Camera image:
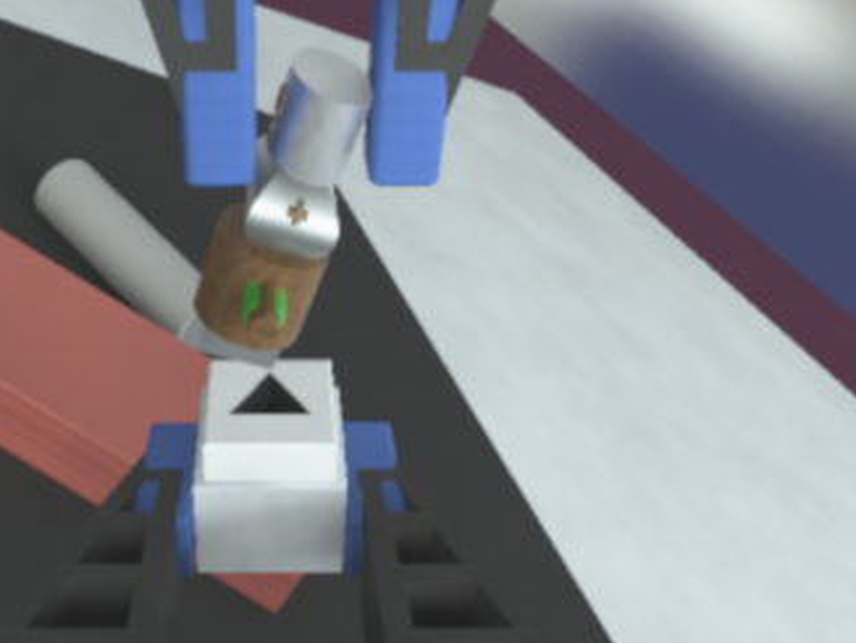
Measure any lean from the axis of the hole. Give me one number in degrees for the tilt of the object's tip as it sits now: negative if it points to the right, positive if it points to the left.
+18°
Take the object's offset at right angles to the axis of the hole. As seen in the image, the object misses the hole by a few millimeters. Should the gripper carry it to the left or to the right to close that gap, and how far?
To the right, 4.9 mm
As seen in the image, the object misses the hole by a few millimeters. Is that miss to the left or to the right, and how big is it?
To the left, 4.9 mm
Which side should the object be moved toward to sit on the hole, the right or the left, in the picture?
right
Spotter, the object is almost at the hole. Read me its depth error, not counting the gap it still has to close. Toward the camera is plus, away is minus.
+1.8 mm
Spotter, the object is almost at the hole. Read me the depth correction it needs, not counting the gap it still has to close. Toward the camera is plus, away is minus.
-1.8 mm
